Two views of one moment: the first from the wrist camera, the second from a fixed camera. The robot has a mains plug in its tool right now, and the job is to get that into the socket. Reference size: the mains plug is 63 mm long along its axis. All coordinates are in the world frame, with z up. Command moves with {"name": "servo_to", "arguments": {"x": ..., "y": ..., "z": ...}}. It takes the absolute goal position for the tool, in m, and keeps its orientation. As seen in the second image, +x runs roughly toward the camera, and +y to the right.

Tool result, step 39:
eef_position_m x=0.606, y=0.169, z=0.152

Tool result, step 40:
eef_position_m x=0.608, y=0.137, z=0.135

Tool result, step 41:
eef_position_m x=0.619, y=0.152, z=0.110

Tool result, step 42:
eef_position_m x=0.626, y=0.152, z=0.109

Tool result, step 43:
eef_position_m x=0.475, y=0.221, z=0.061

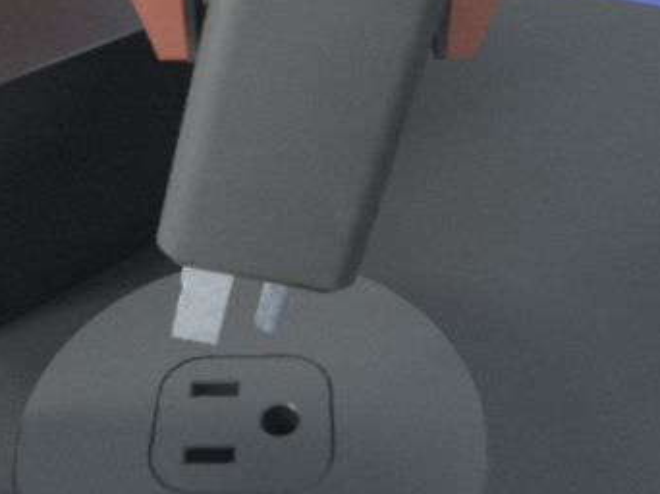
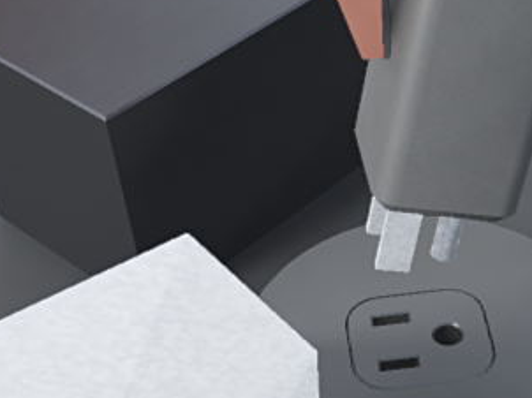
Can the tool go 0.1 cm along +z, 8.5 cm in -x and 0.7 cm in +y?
{"name": "servo_to", "arguments": {"x": 0.390, "y": 0.228, "z": 0.062}}
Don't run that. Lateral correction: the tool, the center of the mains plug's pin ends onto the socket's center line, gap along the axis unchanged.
{"name": "servo_to", "arguments": {"x": 0.475, "y": 0.222, "z": 0.061}}
